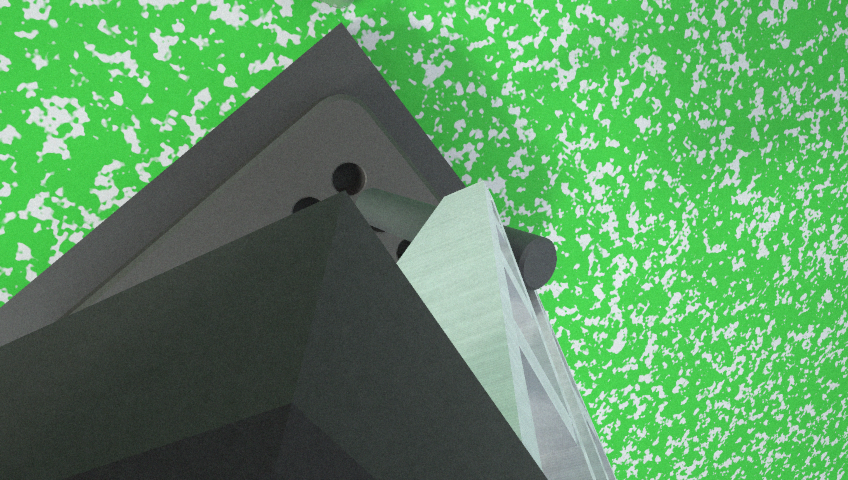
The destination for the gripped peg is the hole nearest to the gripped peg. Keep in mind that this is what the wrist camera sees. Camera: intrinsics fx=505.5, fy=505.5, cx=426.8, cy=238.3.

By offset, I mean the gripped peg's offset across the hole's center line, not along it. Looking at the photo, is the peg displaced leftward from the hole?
No
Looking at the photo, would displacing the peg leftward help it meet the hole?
Yes
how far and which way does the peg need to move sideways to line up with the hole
0.8 mm left
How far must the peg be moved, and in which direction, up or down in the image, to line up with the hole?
3.1 mm up
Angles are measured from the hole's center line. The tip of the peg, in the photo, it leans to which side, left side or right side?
left
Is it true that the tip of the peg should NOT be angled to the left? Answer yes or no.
yes
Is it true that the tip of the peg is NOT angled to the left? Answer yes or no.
no
